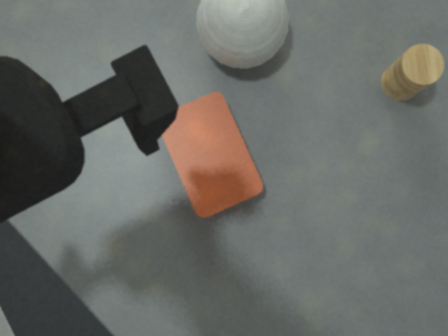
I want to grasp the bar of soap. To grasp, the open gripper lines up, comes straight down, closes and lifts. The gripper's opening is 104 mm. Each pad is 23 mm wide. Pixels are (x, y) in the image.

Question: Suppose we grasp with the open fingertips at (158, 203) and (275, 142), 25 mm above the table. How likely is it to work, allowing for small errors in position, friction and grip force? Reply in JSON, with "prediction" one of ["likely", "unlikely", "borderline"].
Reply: {"prediction": "borderline"}
